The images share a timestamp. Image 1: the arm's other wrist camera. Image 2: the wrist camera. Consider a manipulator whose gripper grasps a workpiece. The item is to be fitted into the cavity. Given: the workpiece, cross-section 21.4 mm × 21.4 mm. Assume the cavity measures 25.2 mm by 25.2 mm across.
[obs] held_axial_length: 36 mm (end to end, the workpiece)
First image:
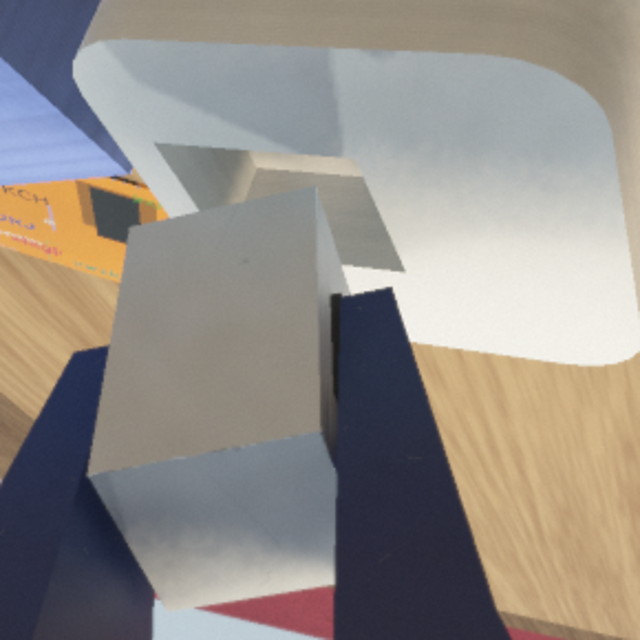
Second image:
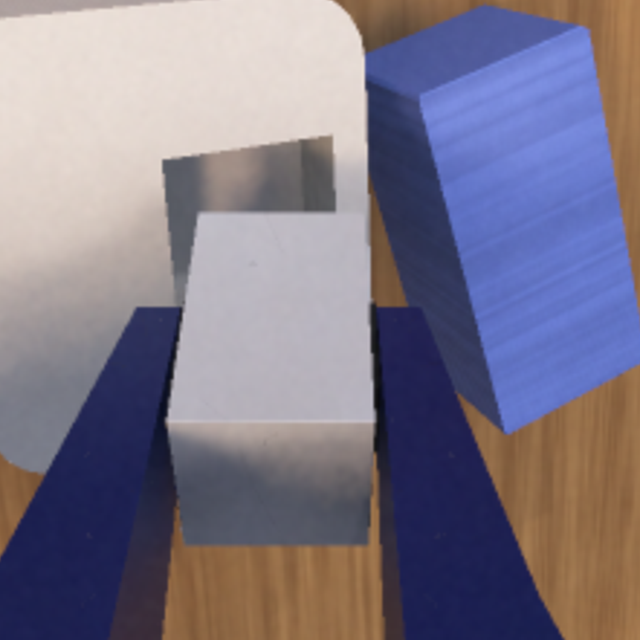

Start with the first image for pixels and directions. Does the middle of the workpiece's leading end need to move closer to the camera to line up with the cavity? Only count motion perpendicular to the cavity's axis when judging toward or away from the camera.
No

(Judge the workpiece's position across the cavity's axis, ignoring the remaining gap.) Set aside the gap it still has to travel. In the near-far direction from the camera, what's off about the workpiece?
It's too near the camera.

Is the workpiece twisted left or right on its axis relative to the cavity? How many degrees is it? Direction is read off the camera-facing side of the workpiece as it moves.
Left, 1°

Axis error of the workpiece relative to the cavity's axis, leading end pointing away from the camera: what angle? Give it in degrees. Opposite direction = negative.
27

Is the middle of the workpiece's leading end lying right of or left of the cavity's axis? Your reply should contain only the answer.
Left

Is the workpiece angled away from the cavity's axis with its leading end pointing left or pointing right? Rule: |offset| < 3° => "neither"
Left
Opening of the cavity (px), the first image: (284, 209)
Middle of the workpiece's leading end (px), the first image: (249, 277)
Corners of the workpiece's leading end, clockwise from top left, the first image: (129, 226), (315, 185), (361, 325), (191, 359)
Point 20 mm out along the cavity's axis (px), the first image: (233, 358)
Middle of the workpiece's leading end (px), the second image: (283, 274)
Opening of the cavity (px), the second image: (255, 231)
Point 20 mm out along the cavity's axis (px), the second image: (306, 279)
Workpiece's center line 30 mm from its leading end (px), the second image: (275, 447)
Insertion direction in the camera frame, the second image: [-0.38, -0.31, 0.87]
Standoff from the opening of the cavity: 10.9 mm
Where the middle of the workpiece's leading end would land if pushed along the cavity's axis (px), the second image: (257, 249)
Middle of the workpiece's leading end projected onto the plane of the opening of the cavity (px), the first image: (277, 197)
